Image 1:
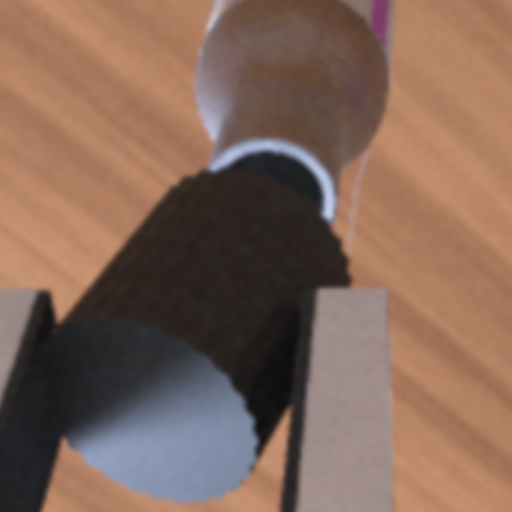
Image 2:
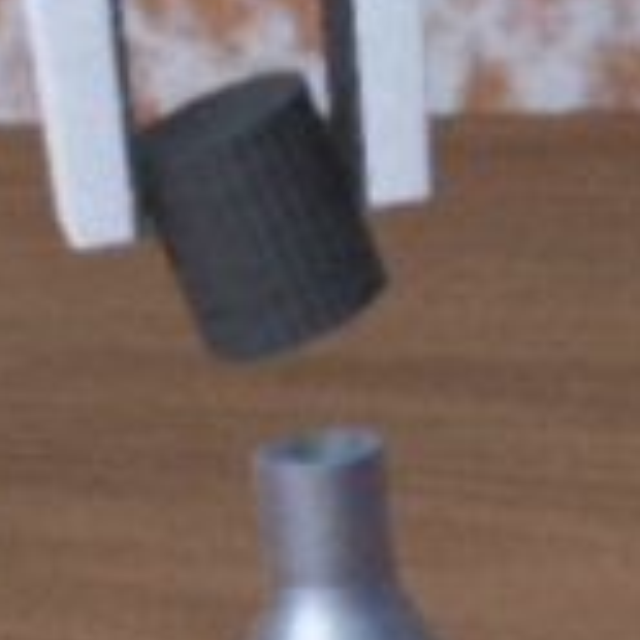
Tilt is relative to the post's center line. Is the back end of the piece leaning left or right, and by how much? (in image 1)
Left, 16°
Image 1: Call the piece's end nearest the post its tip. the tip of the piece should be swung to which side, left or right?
left
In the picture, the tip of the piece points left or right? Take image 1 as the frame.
right
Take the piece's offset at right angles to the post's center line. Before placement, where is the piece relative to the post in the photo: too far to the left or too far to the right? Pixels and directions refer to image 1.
It's too far to the left.
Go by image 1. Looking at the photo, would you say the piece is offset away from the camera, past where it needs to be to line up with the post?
No
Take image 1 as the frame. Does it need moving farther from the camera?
Yes.
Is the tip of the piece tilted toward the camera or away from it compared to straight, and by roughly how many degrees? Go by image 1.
Toward the camera, 8°
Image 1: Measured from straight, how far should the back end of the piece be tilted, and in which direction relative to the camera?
8°, toward the camera
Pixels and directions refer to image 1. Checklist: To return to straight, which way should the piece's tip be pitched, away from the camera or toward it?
The tip should be pitched 8° away from the camera.
